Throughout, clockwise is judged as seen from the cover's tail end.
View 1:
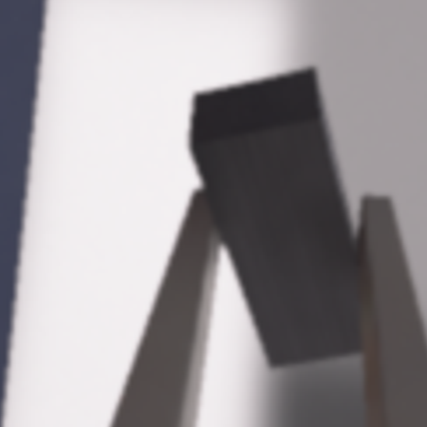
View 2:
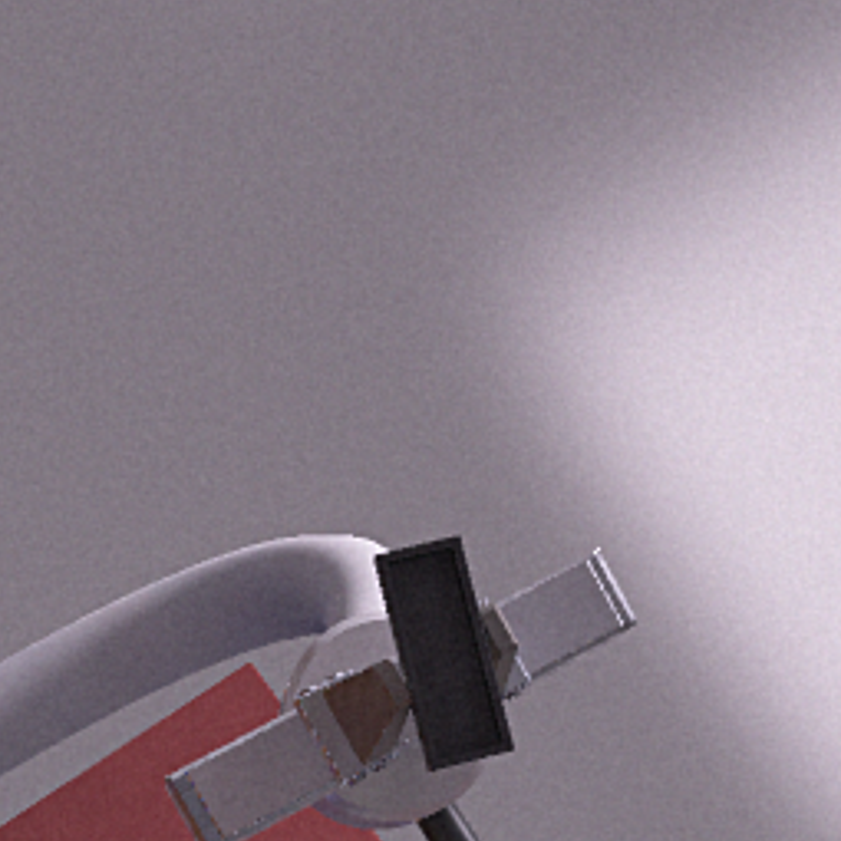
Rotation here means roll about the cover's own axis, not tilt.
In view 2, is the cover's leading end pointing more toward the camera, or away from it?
Toward

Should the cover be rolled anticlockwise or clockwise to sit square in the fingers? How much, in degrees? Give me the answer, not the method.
Clockwise, 14°
